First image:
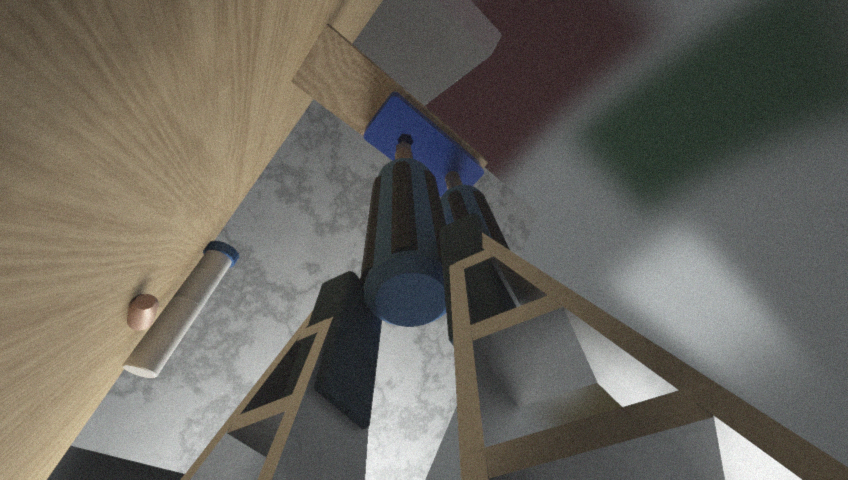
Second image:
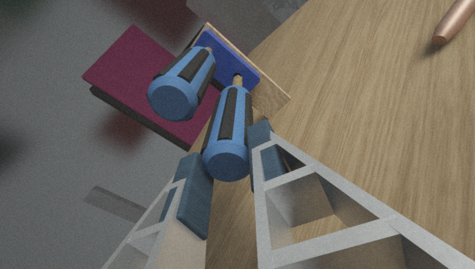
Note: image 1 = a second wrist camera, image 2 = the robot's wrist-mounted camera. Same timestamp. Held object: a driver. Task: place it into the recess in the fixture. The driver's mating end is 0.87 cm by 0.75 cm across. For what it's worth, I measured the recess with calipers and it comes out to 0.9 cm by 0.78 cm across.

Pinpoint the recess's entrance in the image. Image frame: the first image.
(405, 141)
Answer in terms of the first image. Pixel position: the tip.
(403, 148)
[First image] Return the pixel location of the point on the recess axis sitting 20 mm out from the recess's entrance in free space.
(406, 153)
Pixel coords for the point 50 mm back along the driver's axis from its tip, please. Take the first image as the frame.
(405, 189)
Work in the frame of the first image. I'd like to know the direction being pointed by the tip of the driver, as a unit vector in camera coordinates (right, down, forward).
[-0.08, -0.53, 0.84]
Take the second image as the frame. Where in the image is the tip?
(238, 79)
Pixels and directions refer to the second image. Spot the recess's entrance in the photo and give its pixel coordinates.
(237, 76)
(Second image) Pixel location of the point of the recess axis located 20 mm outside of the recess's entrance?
(236, 84)
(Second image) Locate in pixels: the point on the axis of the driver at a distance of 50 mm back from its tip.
(235, 102)
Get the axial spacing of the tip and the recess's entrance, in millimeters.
9.7 mm
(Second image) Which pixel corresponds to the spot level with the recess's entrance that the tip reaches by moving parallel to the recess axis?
(238, 75)
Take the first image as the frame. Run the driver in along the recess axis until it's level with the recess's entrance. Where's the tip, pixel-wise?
(403, 143)
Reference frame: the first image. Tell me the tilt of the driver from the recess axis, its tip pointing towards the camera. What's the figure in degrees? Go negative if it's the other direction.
0.0
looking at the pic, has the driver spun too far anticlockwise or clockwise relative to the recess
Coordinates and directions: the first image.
clockwise
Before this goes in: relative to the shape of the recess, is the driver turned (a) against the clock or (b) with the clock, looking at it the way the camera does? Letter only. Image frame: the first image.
b
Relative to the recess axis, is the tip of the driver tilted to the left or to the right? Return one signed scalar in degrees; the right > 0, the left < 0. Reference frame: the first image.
0.0
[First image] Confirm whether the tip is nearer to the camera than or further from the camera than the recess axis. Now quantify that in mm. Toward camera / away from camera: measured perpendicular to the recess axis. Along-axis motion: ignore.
Further, 1.0 mm
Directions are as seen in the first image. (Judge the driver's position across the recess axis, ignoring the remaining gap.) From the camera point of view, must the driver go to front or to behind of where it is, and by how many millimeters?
To front, 1.0 mm
